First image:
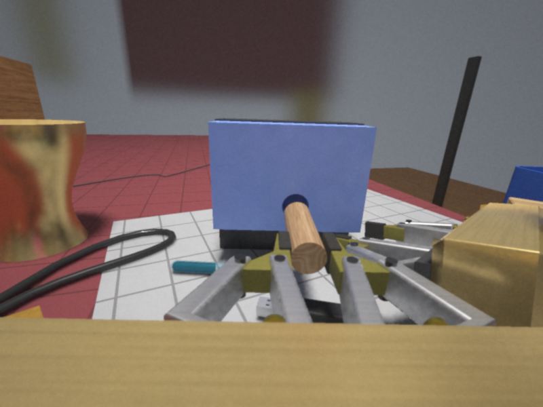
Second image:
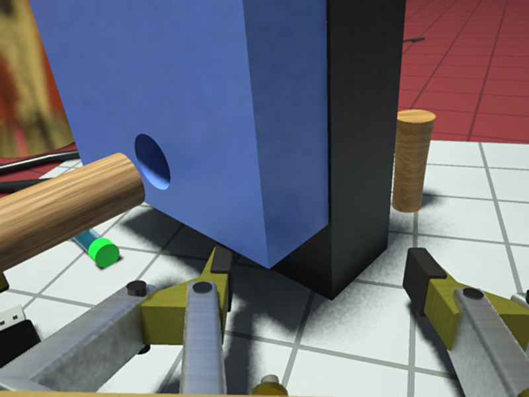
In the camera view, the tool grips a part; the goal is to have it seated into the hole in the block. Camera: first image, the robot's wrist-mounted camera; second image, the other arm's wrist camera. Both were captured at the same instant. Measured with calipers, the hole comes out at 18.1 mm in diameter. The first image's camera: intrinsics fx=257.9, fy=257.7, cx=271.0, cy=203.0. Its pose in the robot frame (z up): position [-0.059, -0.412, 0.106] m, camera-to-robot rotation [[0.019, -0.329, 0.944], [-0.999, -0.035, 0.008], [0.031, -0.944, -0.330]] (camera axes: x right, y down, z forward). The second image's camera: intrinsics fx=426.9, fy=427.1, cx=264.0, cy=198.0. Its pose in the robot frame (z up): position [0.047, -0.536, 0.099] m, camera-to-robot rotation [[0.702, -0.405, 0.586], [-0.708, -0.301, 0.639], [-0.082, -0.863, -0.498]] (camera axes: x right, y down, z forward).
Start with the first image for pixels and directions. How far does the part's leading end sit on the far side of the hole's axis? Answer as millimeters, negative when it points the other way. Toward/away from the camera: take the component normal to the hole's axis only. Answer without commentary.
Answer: 1.9
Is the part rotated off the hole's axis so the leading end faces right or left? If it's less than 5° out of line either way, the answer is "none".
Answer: none
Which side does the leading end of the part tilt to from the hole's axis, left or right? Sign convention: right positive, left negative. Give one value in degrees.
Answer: 0
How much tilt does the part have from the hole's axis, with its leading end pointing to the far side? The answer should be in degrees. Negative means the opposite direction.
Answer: 0
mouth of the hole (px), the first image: [295, 206]
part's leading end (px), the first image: [296, 214]
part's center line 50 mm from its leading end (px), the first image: [307, 254]
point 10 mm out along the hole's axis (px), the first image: [296, 212]
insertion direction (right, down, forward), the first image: [-0.01, -0.33, 0.94]
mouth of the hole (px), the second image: [152, 162]
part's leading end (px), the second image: [128, 179]
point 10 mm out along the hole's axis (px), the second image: [122, 174]
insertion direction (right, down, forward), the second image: [0.68, -0.41, 0.60]
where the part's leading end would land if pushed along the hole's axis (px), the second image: [153, 168]
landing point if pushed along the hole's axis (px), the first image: [295, 209]
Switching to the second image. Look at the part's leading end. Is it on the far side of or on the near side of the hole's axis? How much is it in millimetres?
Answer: far side, 0.7 mm
